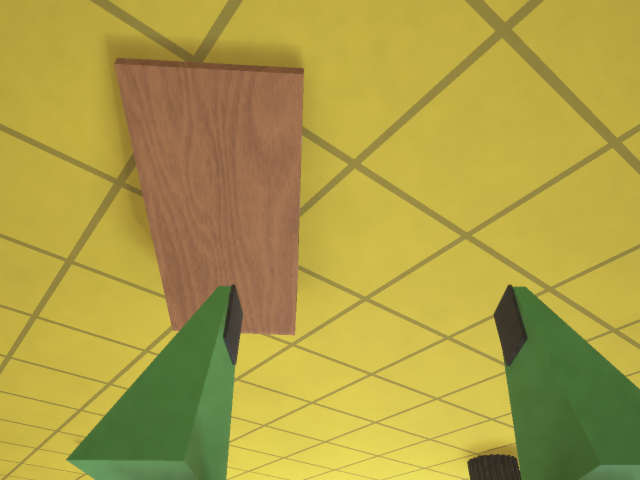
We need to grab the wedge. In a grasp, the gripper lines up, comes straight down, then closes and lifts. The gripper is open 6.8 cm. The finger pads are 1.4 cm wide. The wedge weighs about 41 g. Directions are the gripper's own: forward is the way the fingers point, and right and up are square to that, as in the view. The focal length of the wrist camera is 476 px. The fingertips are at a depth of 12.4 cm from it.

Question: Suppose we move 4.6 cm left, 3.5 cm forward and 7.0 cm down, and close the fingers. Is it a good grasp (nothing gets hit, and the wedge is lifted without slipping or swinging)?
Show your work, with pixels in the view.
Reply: Open fingertips: [166, 320] and [326, 320]
Their height above the table: 1.4 cm
Way in: clear.
The fingers overlap it by 0.8 cm from their tips.
Width at the pads: 4.9 cm
Once gripped, the pads press on it head-on.
Weight: about 41 g
Center of mass: [230, 243], 3.9 cm horizontally from the middle of where it's gripped
The pads can hold that.
Answer: Yes
